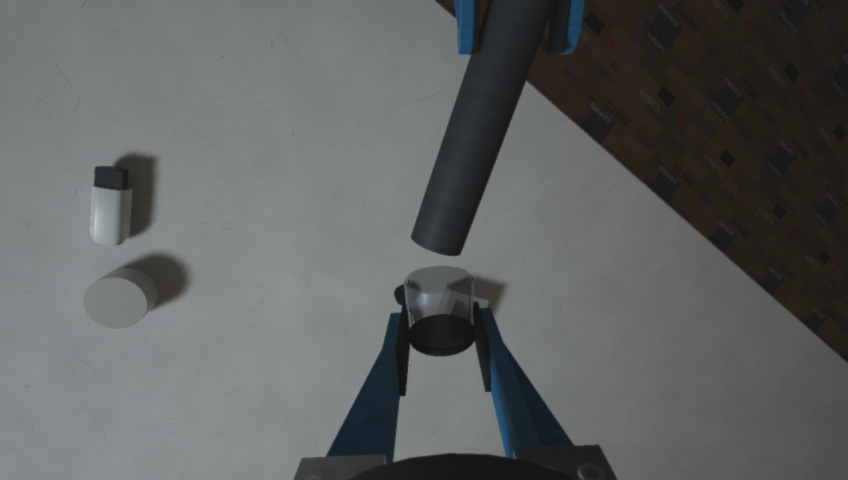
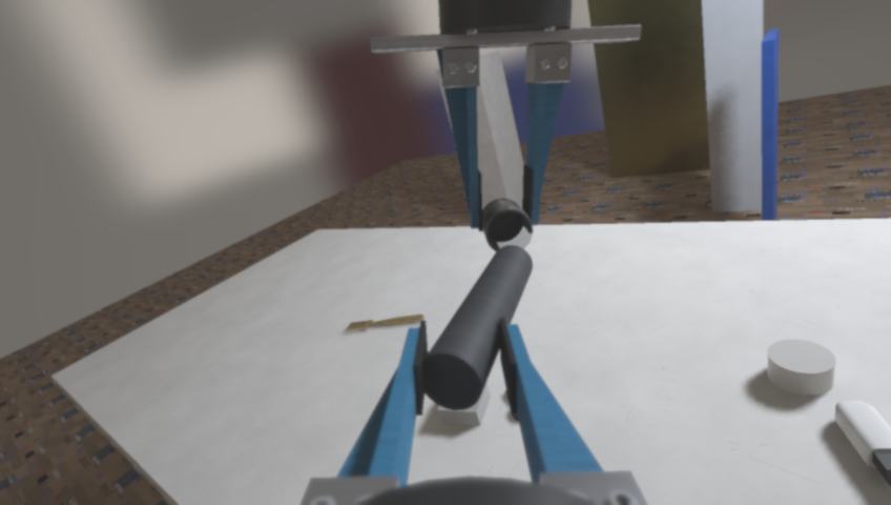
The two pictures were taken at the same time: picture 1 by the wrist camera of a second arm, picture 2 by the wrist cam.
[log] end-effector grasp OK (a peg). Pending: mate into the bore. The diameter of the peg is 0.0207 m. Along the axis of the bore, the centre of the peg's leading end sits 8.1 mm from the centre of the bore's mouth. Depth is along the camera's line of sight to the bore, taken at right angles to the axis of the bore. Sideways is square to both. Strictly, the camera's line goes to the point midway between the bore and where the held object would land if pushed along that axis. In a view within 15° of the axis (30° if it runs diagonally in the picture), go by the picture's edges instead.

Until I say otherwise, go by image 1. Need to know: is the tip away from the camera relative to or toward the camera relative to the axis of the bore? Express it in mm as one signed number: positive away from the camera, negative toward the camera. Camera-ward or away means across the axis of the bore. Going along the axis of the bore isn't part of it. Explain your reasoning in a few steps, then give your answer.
Image 1: tip at [435, 244], bore at [438, 278]
Image 2: tip at [512, 264], bore at [509, 232]
Let g be the gap along the axis, d the offset away from image 1's camera, and s the offset to the right in image 1
s ≈ -0.2 mm
In image 1 it looks 13.1 mm out along the axis: 0.92 g + 0.4 d = 13.1
In image 2 it looks 14.5 mm out along the axis: 0.34 g + 0.81 d - 0.47 s = 14.5
Solving: g = 8.0 mm, d = 14.4 mm
=> 14.4

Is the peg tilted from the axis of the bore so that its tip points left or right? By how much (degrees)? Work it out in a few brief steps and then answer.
Tip at [435, 244]
50 mm back along its center line: [481, 116]
If it were straight, that would be at [427, 109]
The difference has a component of 53.2 px right
At about 2.85 px/mm, that's 53.2 / 2.85 = 18.7 mm
Its tail end leans asin(18.7 / 50) = 22° that way, so its tip points left
=> left, 22°

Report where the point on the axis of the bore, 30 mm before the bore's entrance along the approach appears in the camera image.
[433, 196]

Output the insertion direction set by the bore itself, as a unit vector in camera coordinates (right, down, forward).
[0.07, 0.95, 0.31]

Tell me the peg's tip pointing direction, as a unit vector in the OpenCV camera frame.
[-0.31, 0.91, 0.29]

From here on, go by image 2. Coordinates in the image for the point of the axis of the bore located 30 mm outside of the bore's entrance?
[521, 251]

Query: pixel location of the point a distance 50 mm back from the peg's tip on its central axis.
[488, 309]

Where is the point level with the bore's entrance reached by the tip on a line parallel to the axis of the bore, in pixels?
[509, 258]

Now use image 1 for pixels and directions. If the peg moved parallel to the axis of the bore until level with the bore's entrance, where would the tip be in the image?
[437, 263]

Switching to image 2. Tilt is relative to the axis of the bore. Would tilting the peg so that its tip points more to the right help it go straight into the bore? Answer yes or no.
no

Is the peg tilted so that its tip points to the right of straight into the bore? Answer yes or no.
yes
